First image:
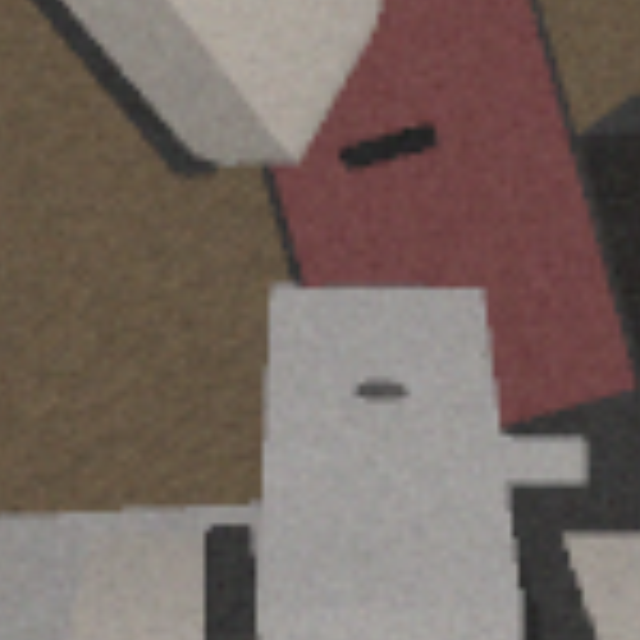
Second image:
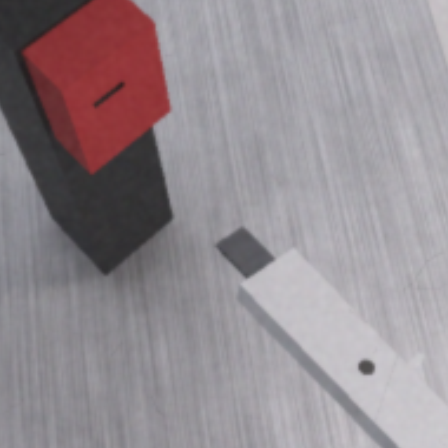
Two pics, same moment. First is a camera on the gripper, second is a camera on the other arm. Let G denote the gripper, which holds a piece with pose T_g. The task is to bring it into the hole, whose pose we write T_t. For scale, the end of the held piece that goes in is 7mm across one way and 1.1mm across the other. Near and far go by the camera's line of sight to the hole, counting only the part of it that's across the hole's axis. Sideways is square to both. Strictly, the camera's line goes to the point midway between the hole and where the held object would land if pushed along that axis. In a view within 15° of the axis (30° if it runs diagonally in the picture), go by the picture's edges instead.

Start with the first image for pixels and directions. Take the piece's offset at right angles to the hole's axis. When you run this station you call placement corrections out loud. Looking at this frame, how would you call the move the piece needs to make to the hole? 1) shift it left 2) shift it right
2
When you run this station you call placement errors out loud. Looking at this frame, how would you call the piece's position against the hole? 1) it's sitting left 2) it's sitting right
1
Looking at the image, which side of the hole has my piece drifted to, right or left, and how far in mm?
Left, 3.3 mm
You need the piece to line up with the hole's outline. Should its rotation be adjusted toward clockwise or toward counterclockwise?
It should be adjusted toward counterclockwise.
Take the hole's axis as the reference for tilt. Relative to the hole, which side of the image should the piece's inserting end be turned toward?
Left
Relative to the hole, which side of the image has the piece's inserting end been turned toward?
Right
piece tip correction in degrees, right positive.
-3
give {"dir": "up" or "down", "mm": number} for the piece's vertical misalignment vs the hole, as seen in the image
{"dir": "down", "mm": 0.9}
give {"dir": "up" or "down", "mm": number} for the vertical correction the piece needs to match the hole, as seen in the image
{"dir": "up", "mm": 0.9}
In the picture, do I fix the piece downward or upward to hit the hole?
Fix it upward in the picture.
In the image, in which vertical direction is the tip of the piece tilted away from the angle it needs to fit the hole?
Down
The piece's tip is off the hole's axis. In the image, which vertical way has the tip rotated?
Down
